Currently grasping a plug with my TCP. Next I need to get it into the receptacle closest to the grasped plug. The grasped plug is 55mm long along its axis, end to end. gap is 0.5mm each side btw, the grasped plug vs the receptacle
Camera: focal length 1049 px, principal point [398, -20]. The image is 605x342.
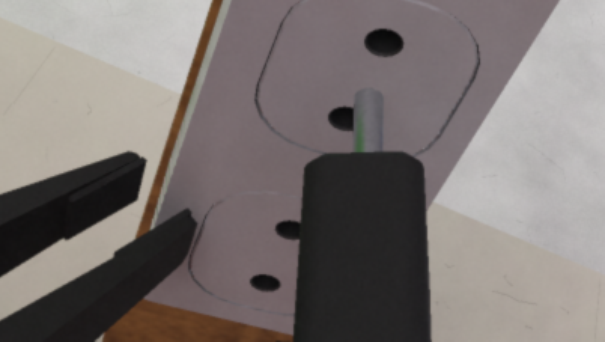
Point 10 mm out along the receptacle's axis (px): [358, 130]

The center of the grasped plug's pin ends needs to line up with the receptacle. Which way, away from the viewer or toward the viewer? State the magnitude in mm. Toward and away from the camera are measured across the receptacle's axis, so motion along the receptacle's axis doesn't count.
Toward, 4 mm
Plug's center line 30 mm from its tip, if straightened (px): [355, 302]
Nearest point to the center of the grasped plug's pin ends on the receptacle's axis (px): [360, 114]

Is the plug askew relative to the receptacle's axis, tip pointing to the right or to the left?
Left

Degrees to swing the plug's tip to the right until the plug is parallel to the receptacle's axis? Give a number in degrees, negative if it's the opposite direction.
4
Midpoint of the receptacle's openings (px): [364, 82]

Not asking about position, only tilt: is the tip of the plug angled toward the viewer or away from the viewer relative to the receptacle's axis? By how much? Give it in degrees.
Toward, 5°

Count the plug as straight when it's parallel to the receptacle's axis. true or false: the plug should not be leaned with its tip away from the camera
false
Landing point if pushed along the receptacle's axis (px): [376, 99]

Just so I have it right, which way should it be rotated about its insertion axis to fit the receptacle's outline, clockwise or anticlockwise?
Clockwise

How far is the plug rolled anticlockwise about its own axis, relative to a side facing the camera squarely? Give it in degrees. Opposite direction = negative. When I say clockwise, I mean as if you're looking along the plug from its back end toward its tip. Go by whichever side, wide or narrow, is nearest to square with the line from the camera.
4
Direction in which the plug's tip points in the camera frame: [-0.01, -0.72, 0.69]
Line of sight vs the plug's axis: 55°
